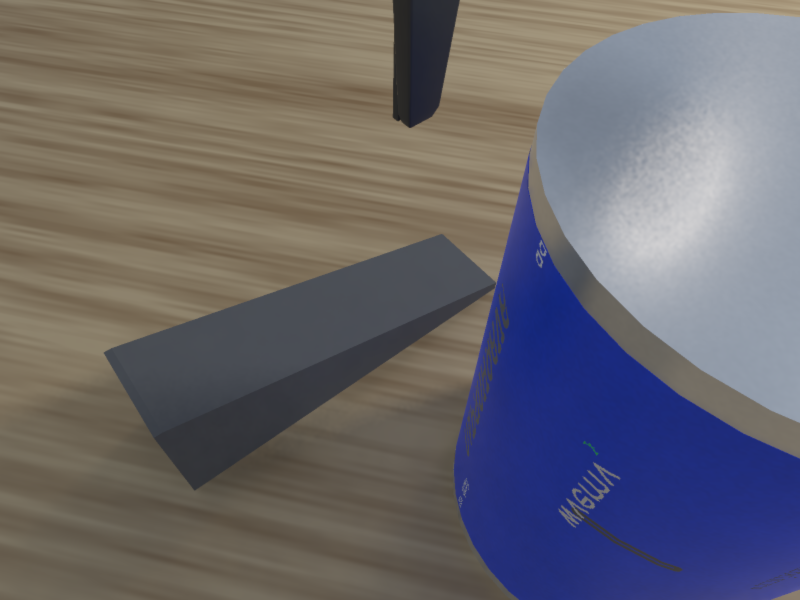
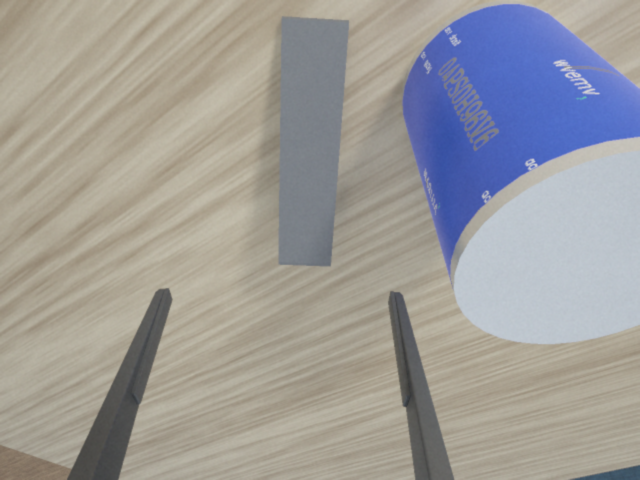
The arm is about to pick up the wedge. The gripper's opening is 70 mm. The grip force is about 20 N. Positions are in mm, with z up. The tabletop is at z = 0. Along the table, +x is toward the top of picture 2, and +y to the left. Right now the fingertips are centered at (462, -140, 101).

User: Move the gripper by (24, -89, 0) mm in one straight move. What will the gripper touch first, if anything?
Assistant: The can

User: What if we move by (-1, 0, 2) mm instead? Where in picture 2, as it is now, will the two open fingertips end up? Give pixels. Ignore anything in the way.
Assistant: (170, 299) and (388, 302)

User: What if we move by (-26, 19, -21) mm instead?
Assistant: (150, 295) and (327, 298)
